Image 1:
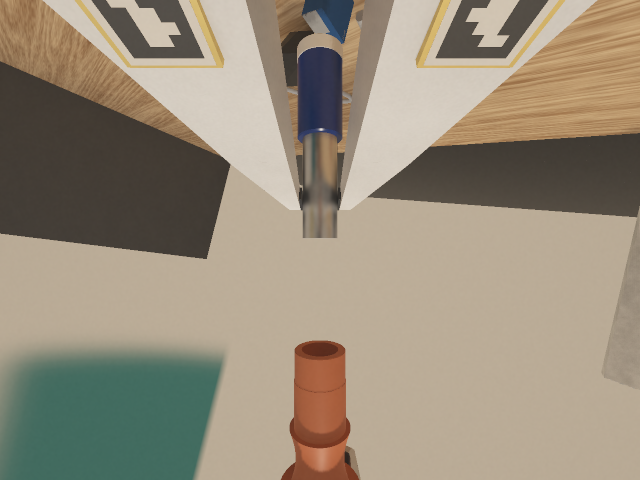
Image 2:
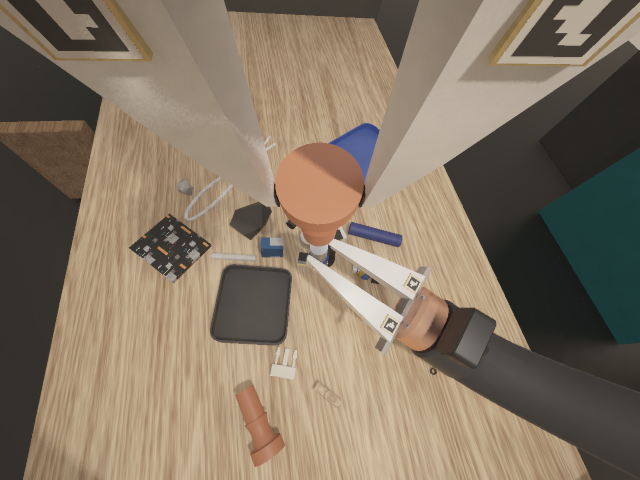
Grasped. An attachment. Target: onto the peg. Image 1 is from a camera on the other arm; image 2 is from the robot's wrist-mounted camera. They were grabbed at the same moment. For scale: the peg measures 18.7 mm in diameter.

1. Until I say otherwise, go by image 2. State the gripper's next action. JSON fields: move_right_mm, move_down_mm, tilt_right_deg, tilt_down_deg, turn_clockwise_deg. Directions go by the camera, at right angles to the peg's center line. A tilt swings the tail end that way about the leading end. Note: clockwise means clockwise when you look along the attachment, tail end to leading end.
{"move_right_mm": 0.0, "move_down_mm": 0.0, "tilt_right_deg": 0, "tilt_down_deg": 0, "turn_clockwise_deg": 0}
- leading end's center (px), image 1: (319, 348)
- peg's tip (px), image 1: (319, 238)
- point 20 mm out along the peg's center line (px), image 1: (319, 275)
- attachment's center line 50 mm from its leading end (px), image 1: (319, 444)
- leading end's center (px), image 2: (319, 230)
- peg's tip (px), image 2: (319, 246)
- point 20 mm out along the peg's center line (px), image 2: (319, 241)
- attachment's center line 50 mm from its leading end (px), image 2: (319, 208)
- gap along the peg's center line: 59.1 mm
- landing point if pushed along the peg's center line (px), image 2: (319, 246)
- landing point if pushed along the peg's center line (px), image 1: (319, 238)
